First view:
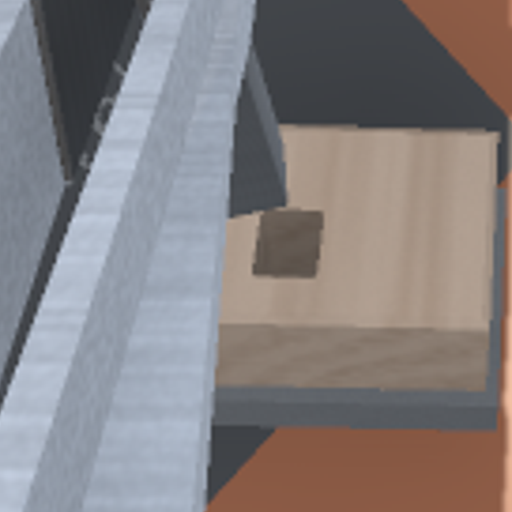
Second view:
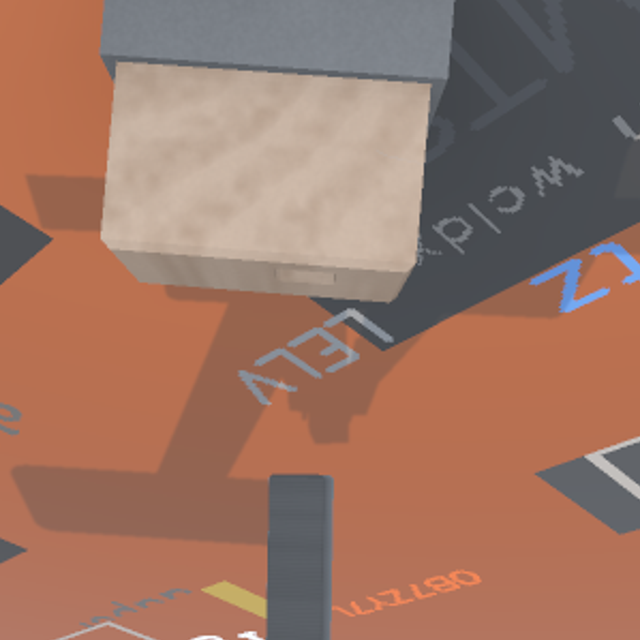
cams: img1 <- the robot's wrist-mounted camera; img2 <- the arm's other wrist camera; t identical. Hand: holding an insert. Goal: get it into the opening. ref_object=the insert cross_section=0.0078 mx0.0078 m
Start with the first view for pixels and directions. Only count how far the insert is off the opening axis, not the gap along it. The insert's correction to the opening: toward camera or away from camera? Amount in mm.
Away from camera, 2.9 mm.
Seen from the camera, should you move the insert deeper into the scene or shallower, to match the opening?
Deeper
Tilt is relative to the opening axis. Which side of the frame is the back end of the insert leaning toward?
Left
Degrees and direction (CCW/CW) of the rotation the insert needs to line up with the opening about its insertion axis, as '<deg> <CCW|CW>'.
12 CW
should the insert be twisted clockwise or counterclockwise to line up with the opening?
clockwise
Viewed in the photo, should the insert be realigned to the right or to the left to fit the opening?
Right
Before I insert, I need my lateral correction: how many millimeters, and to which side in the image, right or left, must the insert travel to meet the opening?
3.0 mm, right
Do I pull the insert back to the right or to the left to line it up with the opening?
right
